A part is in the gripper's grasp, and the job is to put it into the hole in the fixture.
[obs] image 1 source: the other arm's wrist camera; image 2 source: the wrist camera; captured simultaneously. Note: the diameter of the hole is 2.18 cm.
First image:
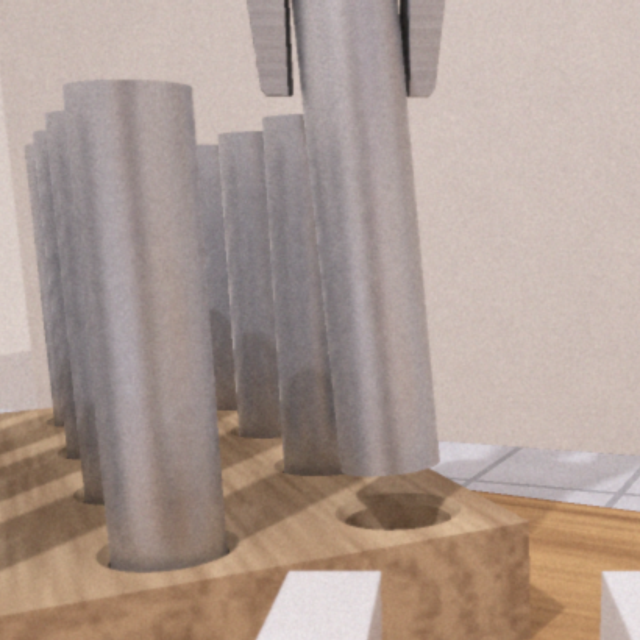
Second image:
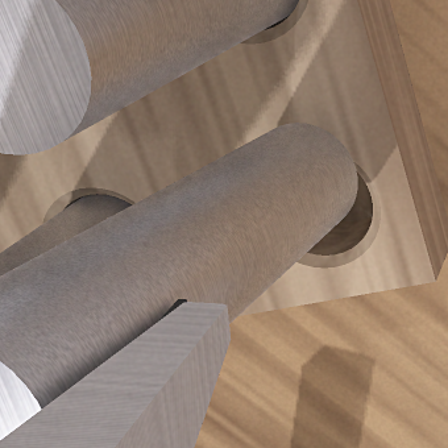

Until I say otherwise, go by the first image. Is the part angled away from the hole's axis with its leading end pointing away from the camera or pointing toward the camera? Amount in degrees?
Toward, 3 degrees
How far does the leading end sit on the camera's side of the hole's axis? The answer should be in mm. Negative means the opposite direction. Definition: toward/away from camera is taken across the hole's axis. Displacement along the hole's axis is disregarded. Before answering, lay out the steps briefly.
The first image: leading end at [390, 465], hole at [398, 510]
The second image: leading end at [303, 178], hole at [316, 208]
Let g be the gap along the axis, d the offset away from the first image's camera, and s the offset to the right in the first image
s ≈ -1.1 mm
In the first image it looks 9.6 mm out along the axis: 0.96 g + 0.29 d = 9.6
In the second image it looks -3.0 mm out along the axis: 0.42 g - 0.78 d - 0.46 s = -3.0
Solving: g = 7.4 mm, d = 8.5 mm
=> -8.5
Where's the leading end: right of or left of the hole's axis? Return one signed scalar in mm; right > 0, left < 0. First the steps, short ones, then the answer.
Leading end at [390, 465], hole at [398, 510]
Gap along the axis ≈ 7.4 mm
Pushed straight in, it lands at [392, 498]
Its miss has a component of 5.4 px left
Scale that way ≈ 4.79 px/mm
Offset = 5.4 / 4.79 = 1.1 mm
=> -1.1
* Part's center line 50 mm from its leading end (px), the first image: [367, 226]
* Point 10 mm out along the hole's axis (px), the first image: [396, 463]
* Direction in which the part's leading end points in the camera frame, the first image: [0.09, 0.99, 0.15]
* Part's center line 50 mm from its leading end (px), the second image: [190, 259]
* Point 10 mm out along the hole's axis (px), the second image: [302, 225]
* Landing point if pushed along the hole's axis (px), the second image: [314, 166]
